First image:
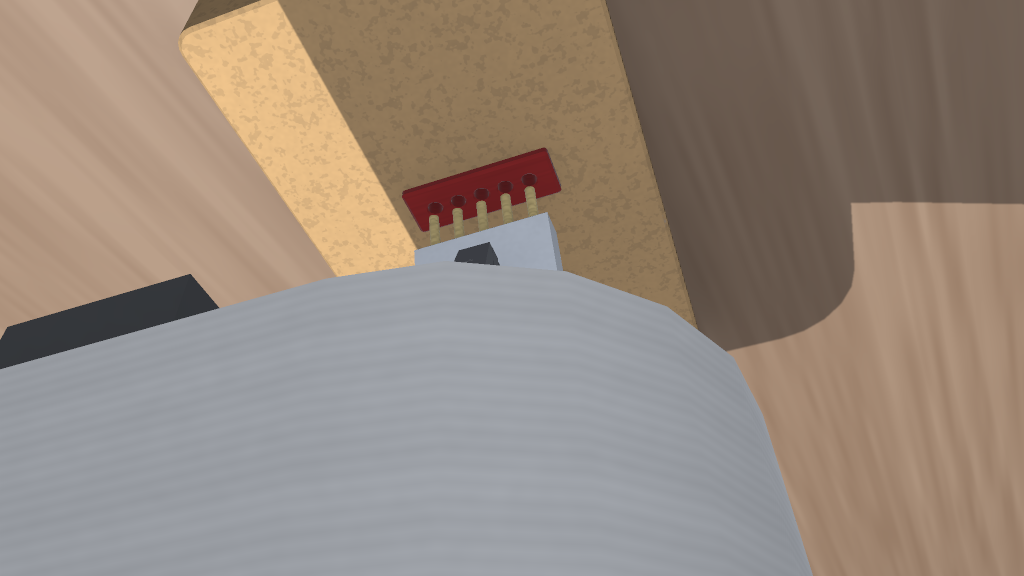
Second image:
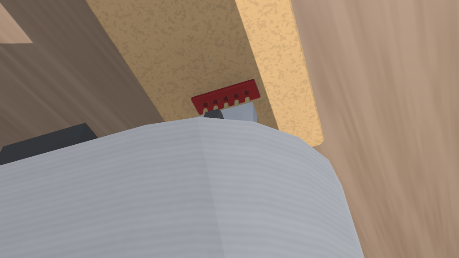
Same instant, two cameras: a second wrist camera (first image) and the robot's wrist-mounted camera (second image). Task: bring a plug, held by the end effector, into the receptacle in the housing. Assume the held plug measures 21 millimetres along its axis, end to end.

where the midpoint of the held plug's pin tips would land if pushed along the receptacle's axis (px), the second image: (226,99)
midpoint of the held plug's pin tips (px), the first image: (481,204)
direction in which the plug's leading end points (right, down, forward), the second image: [0.04, -0.57, 0.82]
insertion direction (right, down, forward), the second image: [-0.03, -0.70, 0.71]
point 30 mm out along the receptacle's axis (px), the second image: (228,172)
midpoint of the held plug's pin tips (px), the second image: (226,104)
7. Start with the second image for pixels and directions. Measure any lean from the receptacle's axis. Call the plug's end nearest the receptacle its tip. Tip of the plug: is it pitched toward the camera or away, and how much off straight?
Away, 9.8°
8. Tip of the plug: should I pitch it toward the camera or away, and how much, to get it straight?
Toward, 9.8°
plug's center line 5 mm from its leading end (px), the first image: (484,231)
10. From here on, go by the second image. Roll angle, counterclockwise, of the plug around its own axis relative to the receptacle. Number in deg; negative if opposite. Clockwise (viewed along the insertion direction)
-0.8
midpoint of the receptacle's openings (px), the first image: (481,195)
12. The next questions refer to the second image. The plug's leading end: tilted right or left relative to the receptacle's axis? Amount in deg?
right, 3.7°
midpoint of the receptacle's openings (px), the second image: (225,99)
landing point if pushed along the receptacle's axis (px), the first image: (481,193)
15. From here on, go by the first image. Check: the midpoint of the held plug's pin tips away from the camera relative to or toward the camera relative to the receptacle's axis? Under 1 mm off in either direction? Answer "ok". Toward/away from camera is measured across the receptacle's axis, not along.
ok
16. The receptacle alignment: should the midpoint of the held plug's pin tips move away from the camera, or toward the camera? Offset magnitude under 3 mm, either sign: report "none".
none
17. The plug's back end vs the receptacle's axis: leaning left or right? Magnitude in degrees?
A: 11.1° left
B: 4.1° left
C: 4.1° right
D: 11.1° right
C
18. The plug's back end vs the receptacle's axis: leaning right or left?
right
